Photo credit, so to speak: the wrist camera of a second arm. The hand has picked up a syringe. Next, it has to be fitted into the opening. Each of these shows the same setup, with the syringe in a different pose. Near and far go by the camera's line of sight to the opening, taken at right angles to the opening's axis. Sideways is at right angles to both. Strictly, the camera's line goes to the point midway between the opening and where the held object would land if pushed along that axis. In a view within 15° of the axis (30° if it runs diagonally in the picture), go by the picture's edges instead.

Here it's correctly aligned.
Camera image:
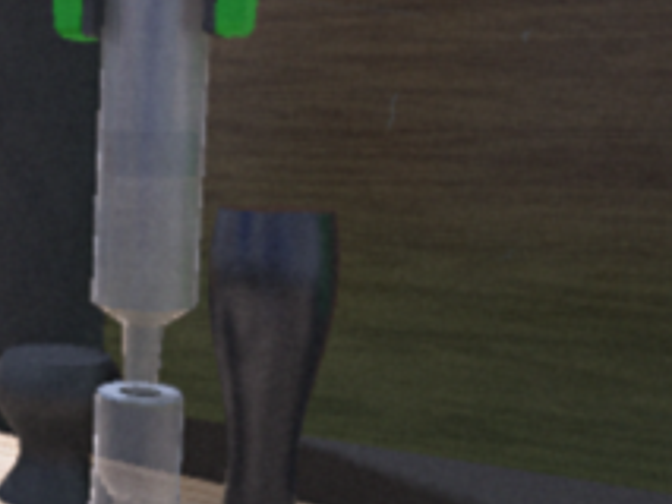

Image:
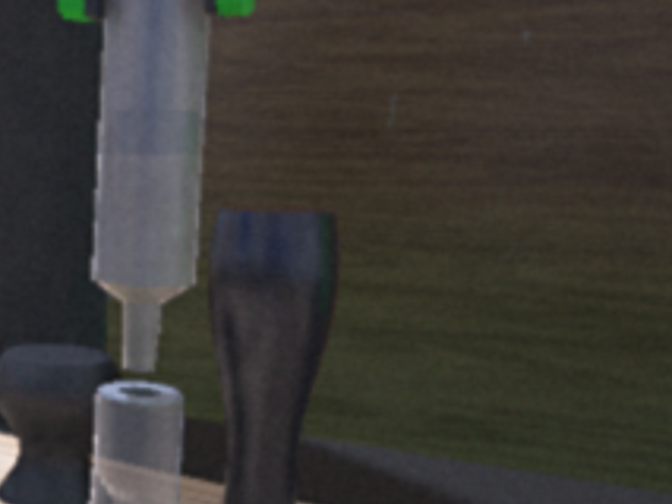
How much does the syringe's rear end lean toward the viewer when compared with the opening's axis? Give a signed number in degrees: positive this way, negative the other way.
-2
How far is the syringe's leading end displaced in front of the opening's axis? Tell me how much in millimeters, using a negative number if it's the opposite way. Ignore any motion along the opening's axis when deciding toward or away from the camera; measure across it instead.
-2.0
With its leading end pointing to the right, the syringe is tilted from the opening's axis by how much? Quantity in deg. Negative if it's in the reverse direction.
0
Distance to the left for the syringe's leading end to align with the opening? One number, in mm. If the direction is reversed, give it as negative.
-0.3
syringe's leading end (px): (138, 368)
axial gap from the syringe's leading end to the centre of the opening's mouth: 3.0 mm

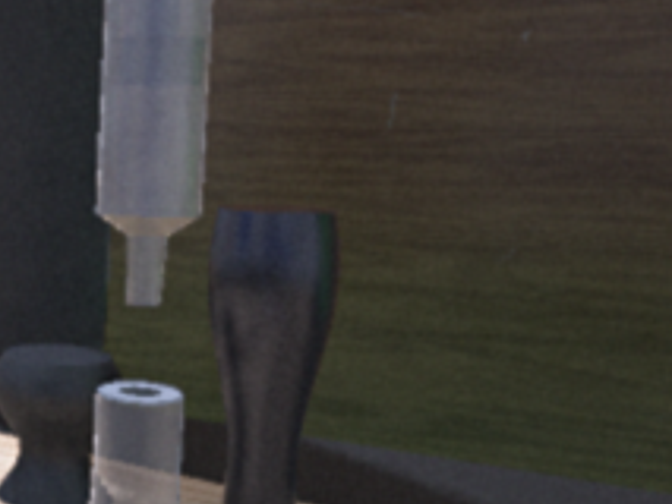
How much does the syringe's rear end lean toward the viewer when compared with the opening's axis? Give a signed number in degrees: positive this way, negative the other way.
-2
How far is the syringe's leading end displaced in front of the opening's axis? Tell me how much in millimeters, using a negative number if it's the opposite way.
0.0
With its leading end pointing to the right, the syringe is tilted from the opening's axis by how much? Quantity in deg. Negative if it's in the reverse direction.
0
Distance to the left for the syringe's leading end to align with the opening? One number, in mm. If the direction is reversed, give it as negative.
0.0
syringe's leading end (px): (143, 303)
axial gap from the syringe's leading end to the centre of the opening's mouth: 12.8 mm

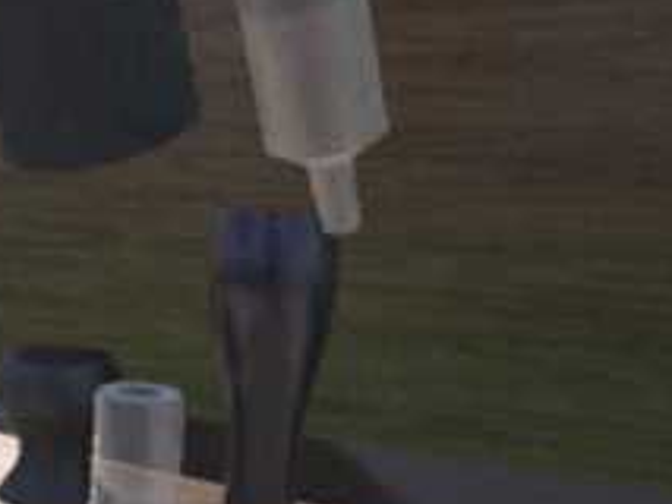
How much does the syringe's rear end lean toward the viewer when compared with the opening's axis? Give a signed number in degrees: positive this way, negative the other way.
19
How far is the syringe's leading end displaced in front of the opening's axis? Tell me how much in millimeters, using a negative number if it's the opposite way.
3.5
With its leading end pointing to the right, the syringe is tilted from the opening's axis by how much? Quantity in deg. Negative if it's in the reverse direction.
13
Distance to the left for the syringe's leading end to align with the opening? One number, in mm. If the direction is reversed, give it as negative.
24.6
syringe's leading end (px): (341, 226)
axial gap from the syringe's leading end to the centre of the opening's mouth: 25.0 mm

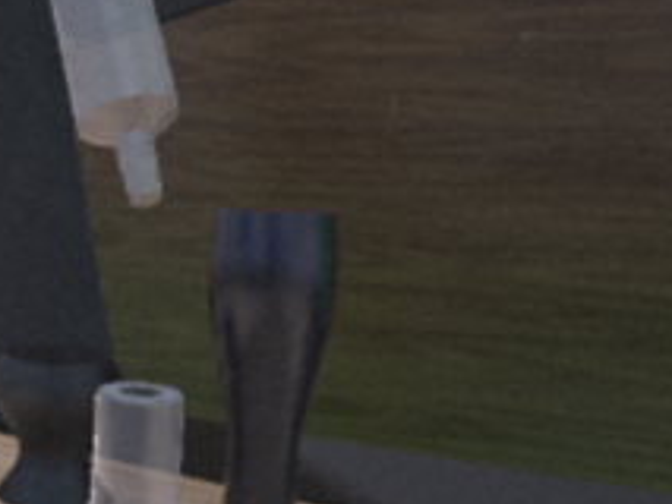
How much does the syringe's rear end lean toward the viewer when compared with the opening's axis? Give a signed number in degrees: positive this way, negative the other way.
-29
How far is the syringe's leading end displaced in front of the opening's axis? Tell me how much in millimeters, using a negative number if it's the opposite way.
2.3
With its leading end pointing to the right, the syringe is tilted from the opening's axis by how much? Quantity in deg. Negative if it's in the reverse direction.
13
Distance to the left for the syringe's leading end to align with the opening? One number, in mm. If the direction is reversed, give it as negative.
-0.3
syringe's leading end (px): (146, 199)
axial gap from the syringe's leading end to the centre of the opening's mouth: 27.7 mm

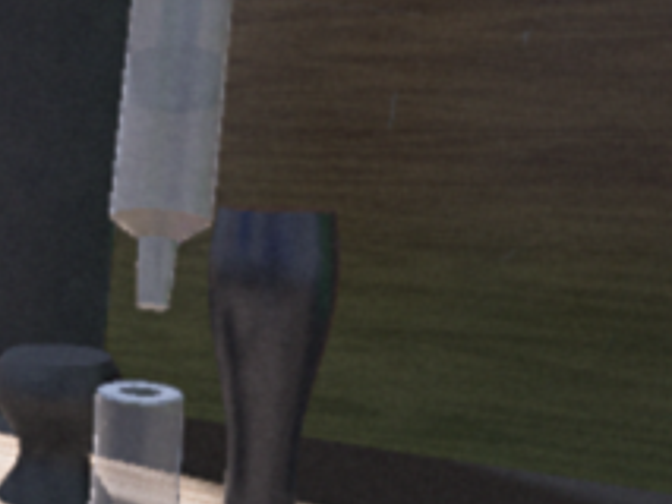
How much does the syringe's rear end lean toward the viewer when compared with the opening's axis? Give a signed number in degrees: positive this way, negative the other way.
-18
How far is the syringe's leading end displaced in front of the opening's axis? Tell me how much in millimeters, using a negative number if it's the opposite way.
-1.1
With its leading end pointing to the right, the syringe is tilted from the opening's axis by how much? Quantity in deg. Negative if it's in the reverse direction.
-3
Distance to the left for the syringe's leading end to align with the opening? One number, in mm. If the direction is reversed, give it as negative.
1.1
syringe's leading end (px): (152, 306)
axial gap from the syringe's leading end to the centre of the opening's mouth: 12.2 mm

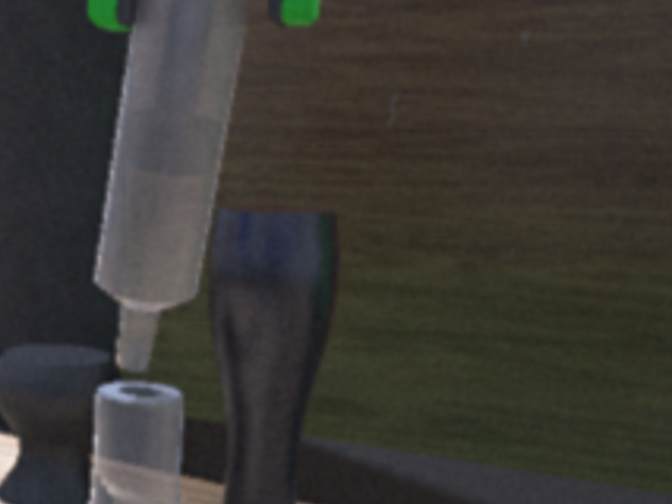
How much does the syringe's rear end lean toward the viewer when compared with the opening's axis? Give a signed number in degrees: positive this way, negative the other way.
12
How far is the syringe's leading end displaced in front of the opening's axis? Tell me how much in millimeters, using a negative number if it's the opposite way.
-4.6
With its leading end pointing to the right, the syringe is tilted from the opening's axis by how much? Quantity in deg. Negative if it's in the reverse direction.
-6
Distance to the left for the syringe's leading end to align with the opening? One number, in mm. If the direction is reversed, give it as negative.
-1.3
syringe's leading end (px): (131, 365)
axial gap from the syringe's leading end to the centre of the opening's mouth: 2.8 mm

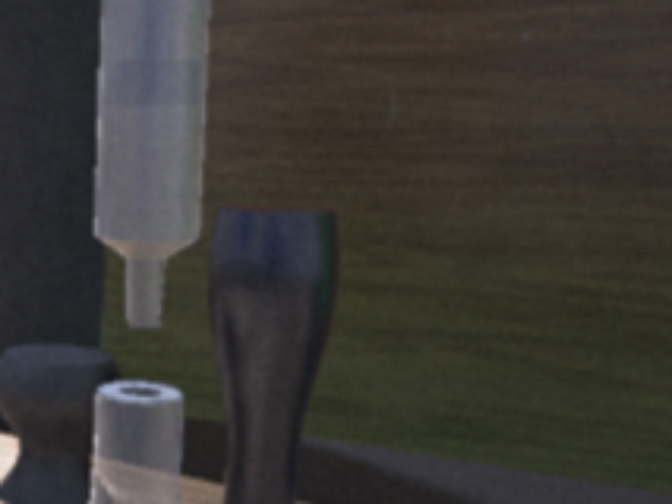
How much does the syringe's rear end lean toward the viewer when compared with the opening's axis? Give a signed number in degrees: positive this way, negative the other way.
0
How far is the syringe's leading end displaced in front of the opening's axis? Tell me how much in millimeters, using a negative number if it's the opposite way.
0.3
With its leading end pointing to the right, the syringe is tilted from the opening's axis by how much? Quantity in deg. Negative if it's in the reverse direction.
0
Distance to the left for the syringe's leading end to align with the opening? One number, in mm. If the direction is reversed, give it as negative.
0.0
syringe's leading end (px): (143, 325)
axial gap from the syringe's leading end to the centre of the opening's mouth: 9.7 mm
